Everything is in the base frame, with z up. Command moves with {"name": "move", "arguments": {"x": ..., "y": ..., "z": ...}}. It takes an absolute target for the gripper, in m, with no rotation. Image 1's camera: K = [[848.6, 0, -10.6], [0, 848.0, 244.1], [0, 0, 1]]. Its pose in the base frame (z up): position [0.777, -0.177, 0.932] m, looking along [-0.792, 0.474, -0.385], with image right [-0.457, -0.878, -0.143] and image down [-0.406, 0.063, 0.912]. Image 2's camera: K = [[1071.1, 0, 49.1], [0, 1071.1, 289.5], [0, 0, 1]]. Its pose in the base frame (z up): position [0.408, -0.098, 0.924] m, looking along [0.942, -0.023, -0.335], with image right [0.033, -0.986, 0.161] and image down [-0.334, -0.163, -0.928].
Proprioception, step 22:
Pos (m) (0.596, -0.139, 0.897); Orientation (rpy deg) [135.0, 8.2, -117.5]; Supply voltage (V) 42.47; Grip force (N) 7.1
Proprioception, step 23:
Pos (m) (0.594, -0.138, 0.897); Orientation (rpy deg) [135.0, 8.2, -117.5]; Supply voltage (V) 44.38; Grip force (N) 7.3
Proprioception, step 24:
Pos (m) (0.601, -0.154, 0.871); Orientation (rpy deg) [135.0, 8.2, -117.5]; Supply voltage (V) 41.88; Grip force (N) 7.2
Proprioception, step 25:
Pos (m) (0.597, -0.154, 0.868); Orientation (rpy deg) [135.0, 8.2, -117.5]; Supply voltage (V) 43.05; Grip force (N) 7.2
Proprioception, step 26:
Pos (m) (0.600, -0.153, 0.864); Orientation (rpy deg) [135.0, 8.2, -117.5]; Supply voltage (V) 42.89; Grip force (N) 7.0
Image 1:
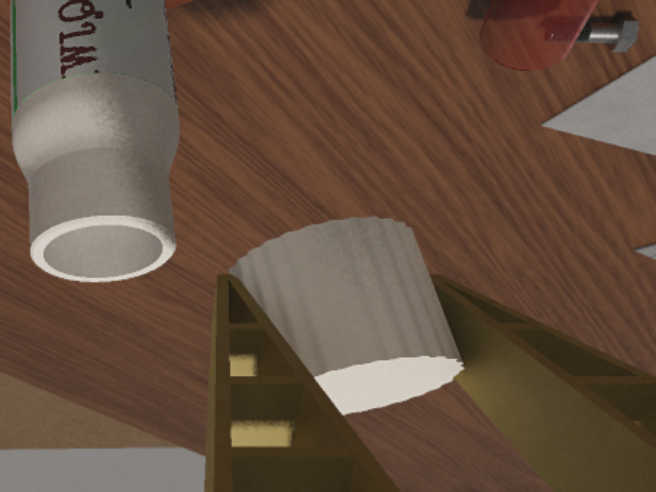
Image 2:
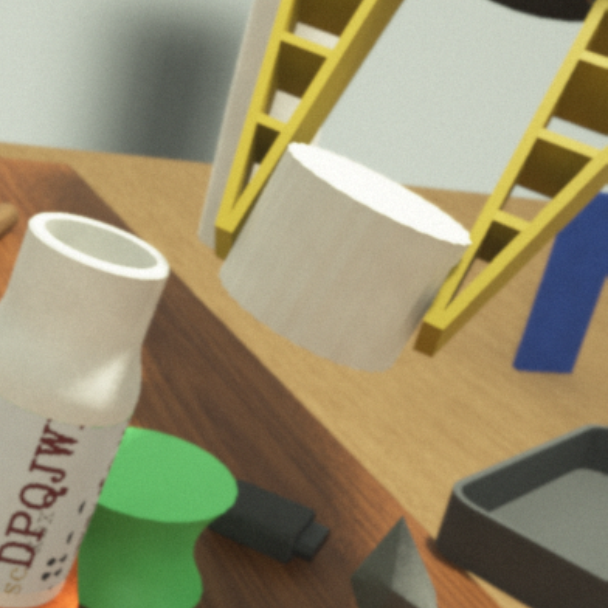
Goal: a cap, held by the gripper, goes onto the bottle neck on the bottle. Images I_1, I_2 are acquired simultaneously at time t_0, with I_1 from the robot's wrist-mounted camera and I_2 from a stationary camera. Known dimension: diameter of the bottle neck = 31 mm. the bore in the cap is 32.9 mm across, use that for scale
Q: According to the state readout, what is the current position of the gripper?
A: (0.600, -0.153, 0.864)
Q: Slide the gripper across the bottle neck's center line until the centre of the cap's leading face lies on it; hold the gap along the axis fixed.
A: {"name": "move", "arguments": {"x": 0.617, "y": -0.113, "z": 0.870}}
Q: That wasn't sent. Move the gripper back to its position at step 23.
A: {"name": "move", "arguments": {"x": 0.594, "y": -0.138, "z": 0.897}}
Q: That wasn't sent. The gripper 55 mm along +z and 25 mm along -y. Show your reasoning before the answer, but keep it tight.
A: Now at (0.600, -0.153, 0.864)
Move by (0.000, -0.025, 0.055)
x: 0.600 + 0.000 = 0.600
y: -0.153 - 0.025 = -0.178
z: 0.864 + 0.055 = 0.919
Answer: {"name": "move", "arguments": {"x": 0.600, "y": -0.178, "z": 0.919}}
